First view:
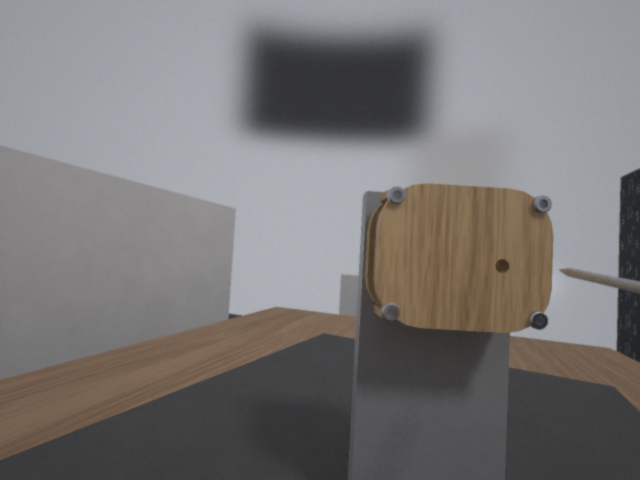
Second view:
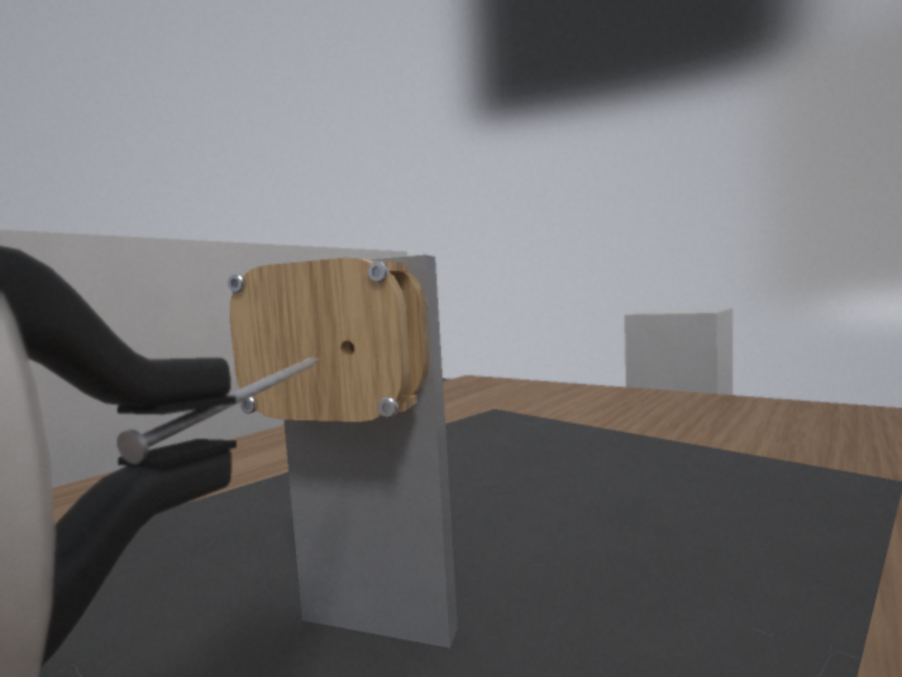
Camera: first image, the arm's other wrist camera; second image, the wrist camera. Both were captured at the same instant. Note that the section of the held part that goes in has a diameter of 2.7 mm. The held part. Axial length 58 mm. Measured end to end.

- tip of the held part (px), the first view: [559, 269]
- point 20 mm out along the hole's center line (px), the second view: [313, 356]
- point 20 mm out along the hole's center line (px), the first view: [539, 268]
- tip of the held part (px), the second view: [318, 358]
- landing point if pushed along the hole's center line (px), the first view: [512, 267]
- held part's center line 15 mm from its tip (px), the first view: [601, 279]
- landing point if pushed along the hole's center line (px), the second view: [357, 348]
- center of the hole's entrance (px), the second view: [347, 348]
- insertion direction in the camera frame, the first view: [-0.01, 0.04, 1.00]
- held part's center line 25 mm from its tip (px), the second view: [259, 386]
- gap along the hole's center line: 23.3 mm
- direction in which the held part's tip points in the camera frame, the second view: [0.31, -0.23, 0.92]
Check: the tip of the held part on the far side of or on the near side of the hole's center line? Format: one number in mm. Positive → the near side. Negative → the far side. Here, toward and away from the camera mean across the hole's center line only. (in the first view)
-3.9
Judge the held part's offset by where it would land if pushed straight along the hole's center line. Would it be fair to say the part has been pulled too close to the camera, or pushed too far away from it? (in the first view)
pushed
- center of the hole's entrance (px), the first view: [502, 266]
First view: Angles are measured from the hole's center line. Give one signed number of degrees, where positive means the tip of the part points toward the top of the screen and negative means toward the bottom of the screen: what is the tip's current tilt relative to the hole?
7
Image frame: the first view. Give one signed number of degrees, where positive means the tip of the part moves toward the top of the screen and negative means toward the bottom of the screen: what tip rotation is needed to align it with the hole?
-7
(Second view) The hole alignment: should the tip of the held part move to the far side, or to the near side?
far side
